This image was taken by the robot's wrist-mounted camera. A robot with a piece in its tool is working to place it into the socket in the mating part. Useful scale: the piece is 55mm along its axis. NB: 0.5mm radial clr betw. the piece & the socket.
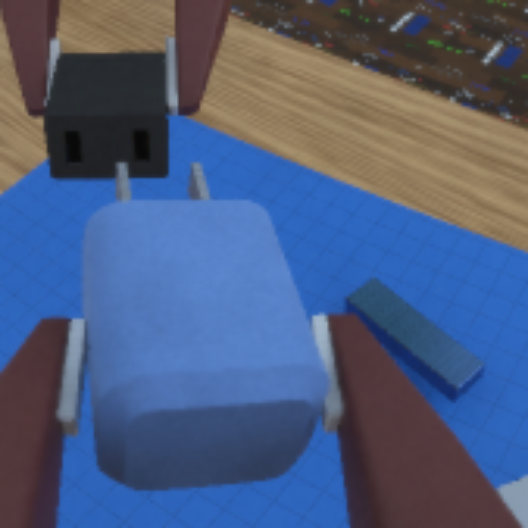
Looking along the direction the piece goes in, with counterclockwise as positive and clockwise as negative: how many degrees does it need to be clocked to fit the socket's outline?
7°

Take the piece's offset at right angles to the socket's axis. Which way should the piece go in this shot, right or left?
It should go left.

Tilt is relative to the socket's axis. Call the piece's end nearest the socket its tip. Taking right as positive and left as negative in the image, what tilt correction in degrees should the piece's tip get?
7°

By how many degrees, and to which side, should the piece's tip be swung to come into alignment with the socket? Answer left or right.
7 degrees, right

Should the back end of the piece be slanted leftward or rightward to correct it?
It should be slanted leftward.

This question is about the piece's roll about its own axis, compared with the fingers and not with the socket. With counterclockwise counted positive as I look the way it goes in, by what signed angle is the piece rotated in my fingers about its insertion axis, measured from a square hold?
-7°

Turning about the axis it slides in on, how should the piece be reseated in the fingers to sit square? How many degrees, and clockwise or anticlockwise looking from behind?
7 degrees anticlockwise

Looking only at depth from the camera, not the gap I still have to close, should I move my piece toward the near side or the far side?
Toward the far side.
